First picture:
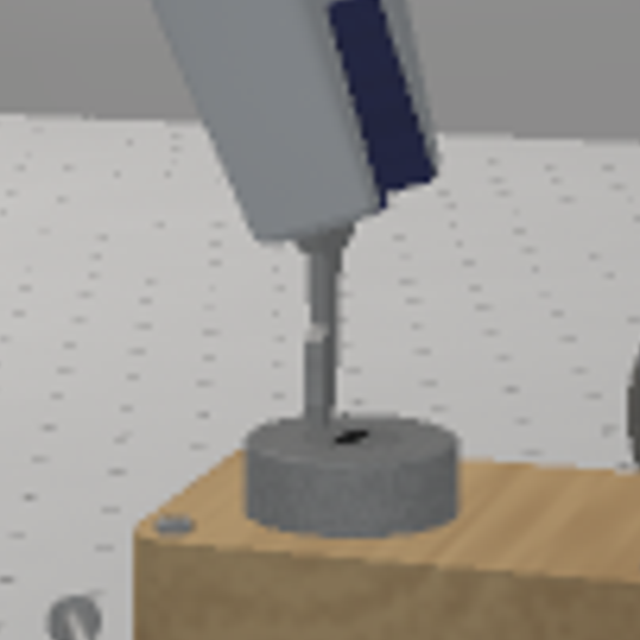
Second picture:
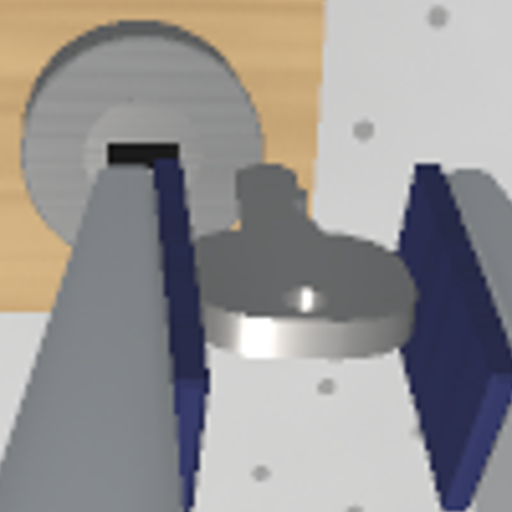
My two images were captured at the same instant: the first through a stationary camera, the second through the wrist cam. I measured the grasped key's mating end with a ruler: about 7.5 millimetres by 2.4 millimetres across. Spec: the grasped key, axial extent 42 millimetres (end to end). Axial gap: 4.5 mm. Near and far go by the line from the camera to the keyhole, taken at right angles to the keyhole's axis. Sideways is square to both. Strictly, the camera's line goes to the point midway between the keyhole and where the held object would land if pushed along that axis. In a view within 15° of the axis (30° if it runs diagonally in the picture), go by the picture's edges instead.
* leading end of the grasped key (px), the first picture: (318, 426)
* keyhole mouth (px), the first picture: (351, 437)
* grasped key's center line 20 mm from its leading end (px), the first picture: (323, 268)
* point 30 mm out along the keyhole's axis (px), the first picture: (354, 209)
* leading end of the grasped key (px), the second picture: (267, 173)
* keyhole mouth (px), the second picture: (143, 156)
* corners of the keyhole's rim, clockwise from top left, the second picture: (107, 142), (179, 143), (178, 169), (106, 169)
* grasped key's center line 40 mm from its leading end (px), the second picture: (304, 329)
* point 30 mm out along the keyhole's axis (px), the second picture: (164, 254)
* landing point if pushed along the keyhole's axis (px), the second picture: (261, 161)
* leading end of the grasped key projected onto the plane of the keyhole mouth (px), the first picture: (317, 461)
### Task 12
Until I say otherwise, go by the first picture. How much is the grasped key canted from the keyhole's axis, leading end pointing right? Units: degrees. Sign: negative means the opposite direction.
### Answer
-1
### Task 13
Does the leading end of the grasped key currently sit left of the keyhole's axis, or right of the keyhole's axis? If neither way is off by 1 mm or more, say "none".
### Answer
left
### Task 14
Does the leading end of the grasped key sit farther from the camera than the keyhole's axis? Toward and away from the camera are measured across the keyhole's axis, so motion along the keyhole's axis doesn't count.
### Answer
no
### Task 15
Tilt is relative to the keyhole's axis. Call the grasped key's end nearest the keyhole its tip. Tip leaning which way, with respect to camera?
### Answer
Toward the camera.
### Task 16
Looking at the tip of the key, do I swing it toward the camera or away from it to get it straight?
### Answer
Away
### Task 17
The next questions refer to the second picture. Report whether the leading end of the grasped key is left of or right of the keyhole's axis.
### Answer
right
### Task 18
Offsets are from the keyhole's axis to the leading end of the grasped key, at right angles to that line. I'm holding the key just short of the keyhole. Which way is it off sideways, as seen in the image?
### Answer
Right.
